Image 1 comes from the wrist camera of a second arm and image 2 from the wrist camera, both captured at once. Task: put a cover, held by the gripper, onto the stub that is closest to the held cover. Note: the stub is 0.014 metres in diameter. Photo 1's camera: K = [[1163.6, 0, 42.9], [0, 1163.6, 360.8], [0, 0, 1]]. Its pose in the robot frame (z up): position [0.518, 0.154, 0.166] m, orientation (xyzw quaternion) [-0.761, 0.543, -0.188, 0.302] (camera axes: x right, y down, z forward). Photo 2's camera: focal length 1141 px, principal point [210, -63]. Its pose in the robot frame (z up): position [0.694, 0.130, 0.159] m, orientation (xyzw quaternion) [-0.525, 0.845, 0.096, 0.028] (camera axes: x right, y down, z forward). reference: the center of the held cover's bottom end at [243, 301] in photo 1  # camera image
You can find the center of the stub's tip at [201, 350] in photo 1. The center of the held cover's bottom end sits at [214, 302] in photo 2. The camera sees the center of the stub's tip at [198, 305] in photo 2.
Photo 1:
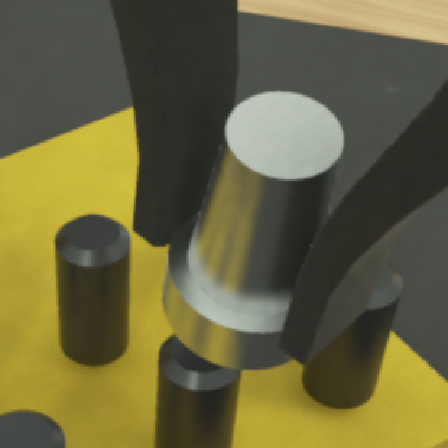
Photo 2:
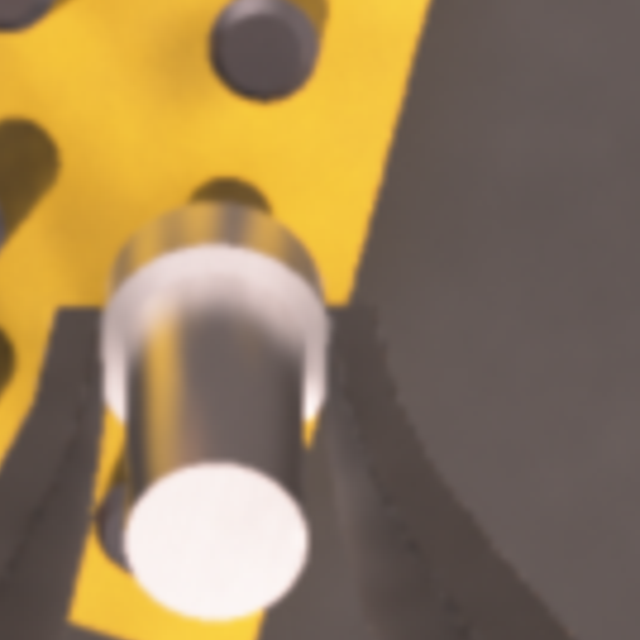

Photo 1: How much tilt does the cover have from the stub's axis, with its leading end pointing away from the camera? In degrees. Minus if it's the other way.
9

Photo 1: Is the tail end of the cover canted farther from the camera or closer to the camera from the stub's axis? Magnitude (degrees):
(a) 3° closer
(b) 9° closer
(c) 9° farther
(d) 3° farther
b

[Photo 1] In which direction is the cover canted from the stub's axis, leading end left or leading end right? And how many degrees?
Left, 4°

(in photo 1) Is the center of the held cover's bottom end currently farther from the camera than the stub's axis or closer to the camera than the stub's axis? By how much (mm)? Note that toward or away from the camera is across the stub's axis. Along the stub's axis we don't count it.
Farther, 2 mm

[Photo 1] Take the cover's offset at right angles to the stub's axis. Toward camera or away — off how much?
2 mm away from the camera.
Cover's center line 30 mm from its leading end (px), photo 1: [274, 175]
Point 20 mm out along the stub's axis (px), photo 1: [208, 261]
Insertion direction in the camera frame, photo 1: [0.04, 0.66, 0.75]
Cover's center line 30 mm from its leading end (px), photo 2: [215, 477]
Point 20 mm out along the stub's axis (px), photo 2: [169, 387]
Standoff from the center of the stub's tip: 10 mm
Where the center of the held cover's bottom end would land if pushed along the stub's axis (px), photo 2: [225, 267]
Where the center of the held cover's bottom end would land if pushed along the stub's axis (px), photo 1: [238, 343]

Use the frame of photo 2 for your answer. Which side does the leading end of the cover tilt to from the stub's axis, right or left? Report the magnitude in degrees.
Left, 10°

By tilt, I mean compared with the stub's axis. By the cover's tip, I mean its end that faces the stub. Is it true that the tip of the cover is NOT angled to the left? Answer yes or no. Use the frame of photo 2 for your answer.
no
